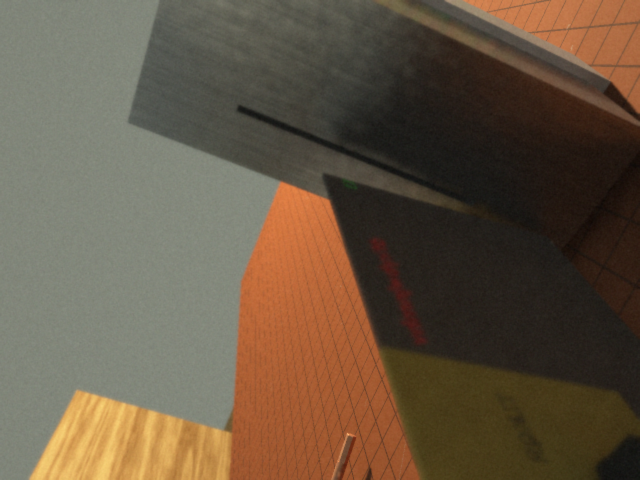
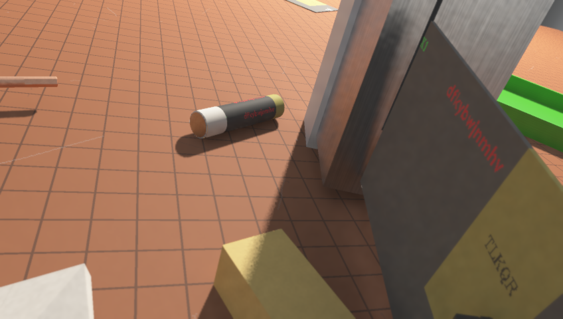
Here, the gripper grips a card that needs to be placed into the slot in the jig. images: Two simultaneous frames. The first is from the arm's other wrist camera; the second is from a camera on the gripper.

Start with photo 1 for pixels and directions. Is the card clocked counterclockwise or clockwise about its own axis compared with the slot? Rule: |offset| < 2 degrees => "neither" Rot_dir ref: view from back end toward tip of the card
counterclockwise
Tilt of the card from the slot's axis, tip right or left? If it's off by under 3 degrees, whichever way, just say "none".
left
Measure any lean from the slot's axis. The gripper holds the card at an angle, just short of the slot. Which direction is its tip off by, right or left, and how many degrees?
Left, 8 degrees
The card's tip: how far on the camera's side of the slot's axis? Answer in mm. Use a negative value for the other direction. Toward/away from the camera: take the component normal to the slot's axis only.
-14
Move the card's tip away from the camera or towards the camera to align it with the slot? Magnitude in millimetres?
towards, 14 mm
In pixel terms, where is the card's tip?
(441, 208)
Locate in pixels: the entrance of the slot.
(361, 158)
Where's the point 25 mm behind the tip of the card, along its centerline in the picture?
(486, 277)
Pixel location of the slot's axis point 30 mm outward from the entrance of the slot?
(372, 233)
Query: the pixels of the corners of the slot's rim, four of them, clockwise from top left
(242, 106), (472, 199), (469, 205), (240, 112)
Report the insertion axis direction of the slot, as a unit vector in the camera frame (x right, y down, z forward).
[0.00, -0.54, 0.84]
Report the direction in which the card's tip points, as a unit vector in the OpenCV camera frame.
[-0.14, -0.53, 0.84]
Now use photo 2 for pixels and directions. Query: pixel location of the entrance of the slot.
(420, 44)
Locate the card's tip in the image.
(391, 112)
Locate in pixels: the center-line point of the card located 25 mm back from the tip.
(414, 170)
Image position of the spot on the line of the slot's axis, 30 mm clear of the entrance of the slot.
(460, 85)
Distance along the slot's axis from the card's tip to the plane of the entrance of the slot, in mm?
5 mm
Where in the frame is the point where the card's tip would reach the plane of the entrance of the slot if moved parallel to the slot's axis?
(388, 105)
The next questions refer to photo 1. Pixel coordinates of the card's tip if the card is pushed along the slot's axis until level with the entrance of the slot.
(437, 197)
